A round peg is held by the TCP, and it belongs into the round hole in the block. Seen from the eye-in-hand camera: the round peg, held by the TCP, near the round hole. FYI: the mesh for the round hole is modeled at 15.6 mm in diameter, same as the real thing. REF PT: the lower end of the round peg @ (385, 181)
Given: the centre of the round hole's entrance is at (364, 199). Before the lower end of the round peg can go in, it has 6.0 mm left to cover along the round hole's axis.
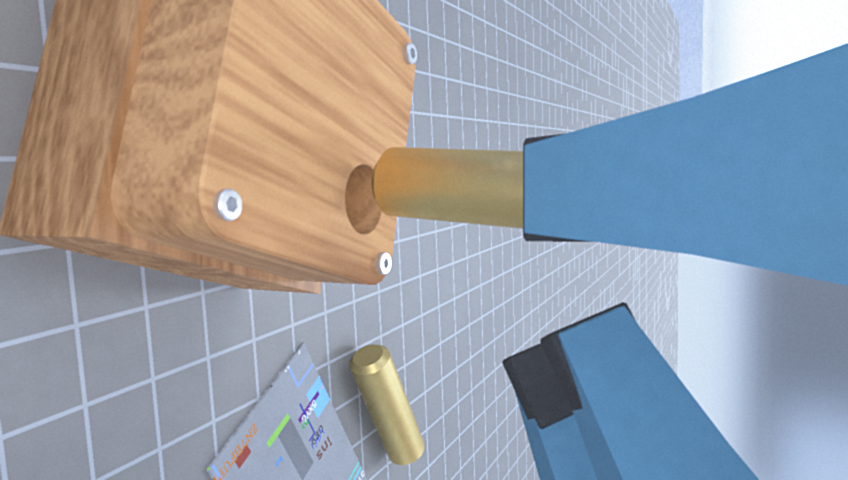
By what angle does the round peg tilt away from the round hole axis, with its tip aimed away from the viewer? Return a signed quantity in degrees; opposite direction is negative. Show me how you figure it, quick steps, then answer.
If it were straight, the round peg would be seen about 60° from end-on
It's seen about 57° from end-on
Its back end leans 60 - 57 = 3° toward the viewer, so its tip points away from the viewer
Final answer: +3
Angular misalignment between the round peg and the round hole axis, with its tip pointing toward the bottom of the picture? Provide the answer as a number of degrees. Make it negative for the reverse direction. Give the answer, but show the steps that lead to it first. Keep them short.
Tip at (385, 181)
30 mm back along its center line: (516, 189)
If it were straight, that would be at (519, 177)
The difference has a component of 12.3 px toward the bottom of the picture
At about 5.22 px/mm, that's 12.3 / 5.22 = 2.4 mm
Its back end leans asin(2.4 / 30) = 5° that way, so its tip points toward the top of the picture
Final answer: -5
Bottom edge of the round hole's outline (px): (365, 234)
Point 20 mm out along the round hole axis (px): (446, 198)
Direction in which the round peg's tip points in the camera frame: [-0.86, -0.10, 0.50]
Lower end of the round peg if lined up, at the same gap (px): (388, 199)
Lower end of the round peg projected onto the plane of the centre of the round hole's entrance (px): (362, 181)
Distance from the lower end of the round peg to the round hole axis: 4.0 mm
